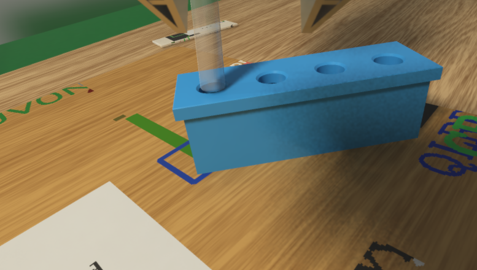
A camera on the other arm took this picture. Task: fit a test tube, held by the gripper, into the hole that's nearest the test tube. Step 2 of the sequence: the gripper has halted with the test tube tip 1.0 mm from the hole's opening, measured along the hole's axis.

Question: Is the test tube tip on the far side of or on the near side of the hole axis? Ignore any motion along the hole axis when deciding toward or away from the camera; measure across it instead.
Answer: near side
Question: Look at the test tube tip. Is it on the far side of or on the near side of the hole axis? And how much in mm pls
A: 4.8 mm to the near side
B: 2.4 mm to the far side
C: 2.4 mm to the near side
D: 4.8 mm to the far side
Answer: A
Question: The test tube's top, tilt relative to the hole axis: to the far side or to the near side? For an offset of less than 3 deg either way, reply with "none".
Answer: far side
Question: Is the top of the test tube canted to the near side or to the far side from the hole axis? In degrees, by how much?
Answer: far side, 8 deg
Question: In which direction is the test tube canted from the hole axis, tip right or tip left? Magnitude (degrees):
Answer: left, 4 deg
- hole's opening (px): [212, 86]
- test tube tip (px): [213, 88]
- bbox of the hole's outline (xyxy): [198, 80, 226, 92]
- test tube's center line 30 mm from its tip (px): [206, 23]
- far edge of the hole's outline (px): [211, 80]
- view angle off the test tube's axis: 74 deg
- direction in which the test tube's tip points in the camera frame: [0.06, 0.91, 0.41]
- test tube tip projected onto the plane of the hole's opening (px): [213, 89]
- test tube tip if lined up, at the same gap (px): [211, 84]
